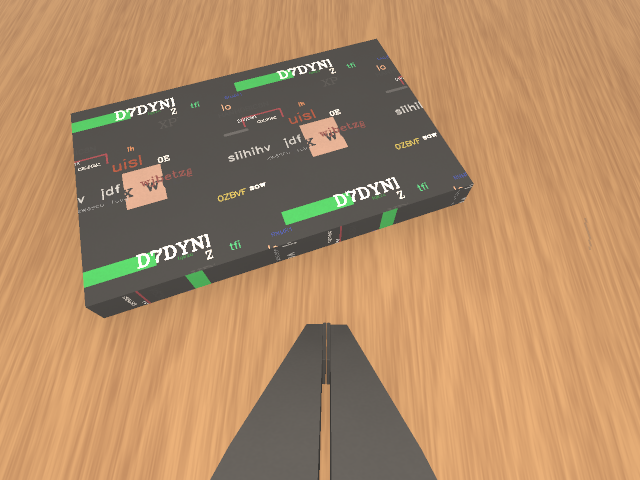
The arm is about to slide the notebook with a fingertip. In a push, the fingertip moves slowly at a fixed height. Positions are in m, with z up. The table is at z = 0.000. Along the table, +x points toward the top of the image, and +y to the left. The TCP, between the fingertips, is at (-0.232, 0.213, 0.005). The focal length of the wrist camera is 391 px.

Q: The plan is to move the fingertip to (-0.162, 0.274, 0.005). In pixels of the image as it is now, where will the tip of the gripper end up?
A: (181, 168)

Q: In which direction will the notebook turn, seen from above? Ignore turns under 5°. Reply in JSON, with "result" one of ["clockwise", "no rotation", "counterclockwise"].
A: {"result": "clockwise"}

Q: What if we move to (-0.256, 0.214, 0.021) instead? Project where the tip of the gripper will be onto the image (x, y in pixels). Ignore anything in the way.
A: (325, 406)

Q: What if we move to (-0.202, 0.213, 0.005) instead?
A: (325, 253)

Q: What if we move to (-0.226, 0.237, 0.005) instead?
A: (257, 316)

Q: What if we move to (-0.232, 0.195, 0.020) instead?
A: (387, 320)
